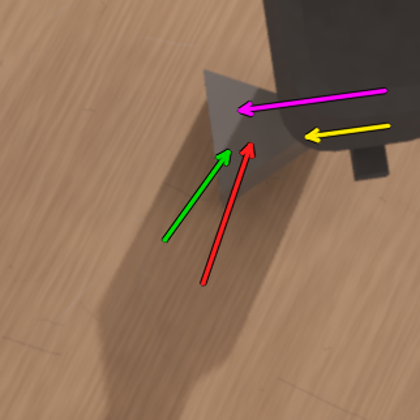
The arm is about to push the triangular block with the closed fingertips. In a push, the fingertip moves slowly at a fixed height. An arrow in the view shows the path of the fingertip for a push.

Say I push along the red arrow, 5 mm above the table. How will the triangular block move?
It slides, and turns clockwise by about 35° (seen from above).
